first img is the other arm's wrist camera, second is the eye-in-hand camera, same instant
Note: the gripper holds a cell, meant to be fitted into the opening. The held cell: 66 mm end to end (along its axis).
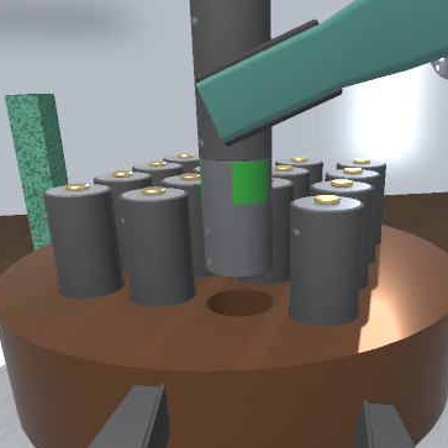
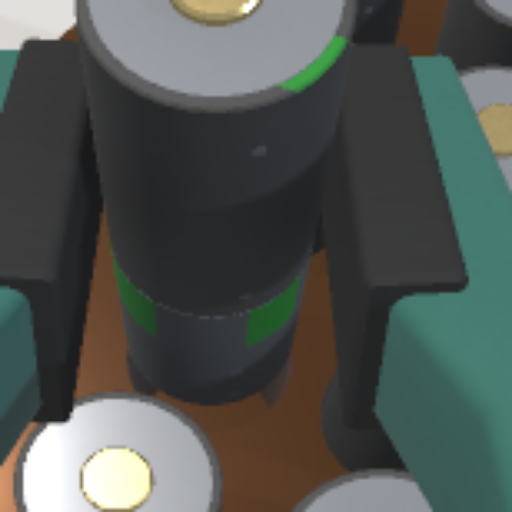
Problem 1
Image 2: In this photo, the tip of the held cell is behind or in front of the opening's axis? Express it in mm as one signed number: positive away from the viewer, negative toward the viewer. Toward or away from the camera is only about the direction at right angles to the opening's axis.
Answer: -0.1

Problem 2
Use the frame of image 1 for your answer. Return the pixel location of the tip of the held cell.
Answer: (239, 266)

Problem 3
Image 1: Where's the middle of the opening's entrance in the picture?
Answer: (240, 301)

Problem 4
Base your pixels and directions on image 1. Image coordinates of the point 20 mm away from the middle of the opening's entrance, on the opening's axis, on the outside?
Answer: (237, 232)

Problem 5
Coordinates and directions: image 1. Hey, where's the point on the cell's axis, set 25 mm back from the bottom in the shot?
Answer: (236, 173)

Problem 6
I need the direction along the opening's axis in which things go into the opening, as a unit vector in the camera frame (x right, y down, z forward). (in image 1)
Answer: [0.00, 0.93, 0.38]

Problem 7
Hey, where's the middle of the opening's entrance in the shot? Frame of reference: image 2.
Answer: (209, 358)

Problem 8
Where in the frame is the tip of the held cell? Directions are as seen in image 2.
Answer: (209, 330)

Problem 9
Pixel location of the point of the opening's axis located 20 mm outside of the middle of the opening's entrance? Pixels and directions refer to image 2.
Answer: (210, 300)

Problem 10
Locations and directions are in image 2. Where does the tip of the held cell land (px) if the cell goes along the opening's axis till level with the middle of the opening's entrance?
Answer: (209, 359)

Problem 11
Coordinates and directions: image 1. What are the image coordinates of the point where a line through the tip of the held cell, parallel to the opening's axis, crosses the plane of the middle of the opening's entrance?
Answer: (240, 301)
